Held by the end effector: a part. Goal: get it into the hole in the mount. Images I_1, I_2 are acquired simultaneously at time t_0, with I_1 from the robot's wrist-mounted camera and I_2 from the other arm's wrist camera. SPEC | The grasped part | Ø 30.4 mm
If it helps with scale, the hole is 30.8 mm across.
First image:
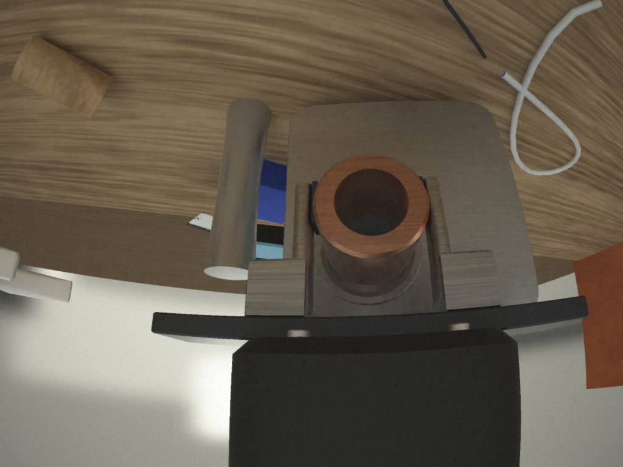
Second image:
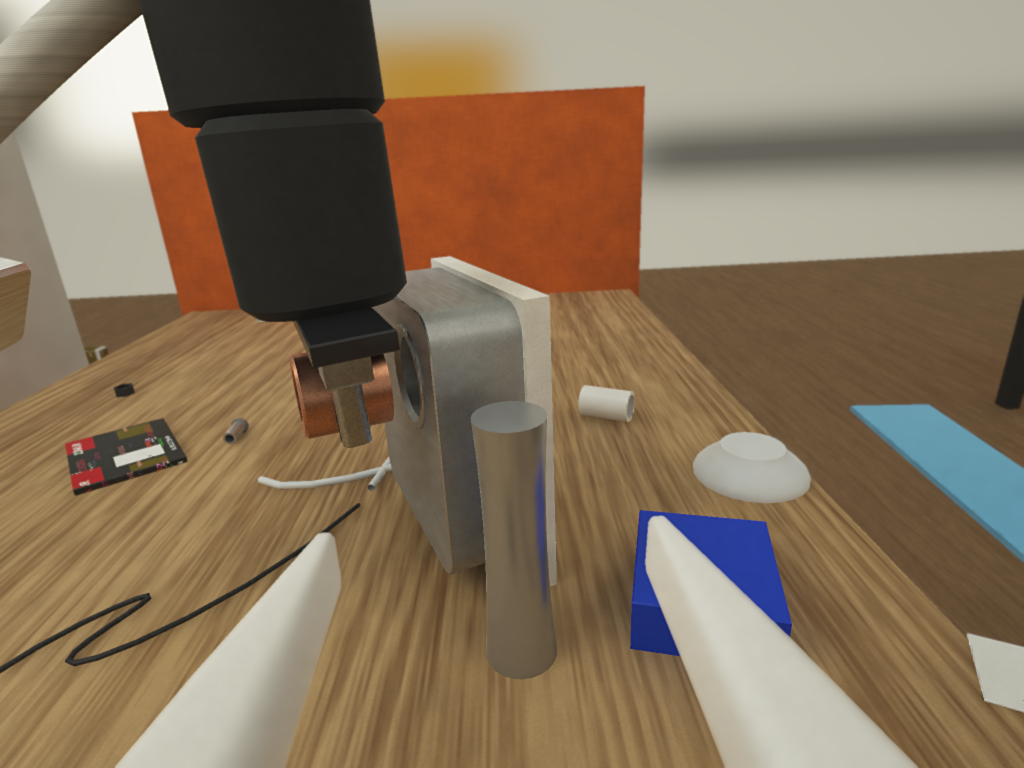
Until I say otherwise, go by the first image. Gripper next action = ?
It's lined up and straight, so guide it straight in.
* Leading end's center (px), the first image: [368, 241]
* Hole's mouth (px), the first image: [367, 250]
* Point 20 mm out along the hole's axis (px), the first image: [369, 229]
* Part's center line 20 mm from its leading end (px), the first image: [370, 217]
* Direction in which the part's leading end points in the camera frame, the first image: [0.15, 0.36, 0.92]
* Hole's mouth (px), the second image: [406, 377]
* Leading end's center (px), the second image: [382, 381]
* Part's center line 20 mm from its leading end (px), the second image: [327, 391]
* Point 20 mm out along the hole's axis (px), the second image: [353, 387]
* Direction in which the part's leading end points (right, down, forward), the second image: [0.91, -0.19, 0.37]
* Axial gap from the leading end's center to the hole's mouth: 9.0 mm
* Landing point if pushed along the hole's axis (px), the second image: [406, 377]
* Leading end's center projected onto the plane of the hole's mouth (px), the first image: [368, 250]

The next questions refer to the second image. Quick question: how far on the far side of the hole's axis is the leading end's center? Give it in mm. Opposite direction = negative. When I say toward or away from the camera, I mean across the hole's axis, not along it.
0.2
